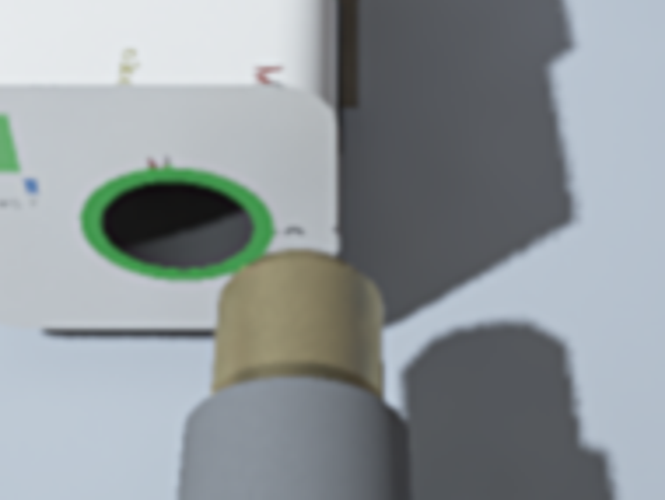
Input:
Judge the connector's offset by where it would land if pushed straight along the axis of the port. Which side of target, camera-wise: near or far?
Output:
Near.
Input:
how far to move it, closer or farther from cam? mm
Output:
farther, 6.1 mm
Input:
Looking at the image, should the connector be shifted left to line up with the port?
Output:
Yes
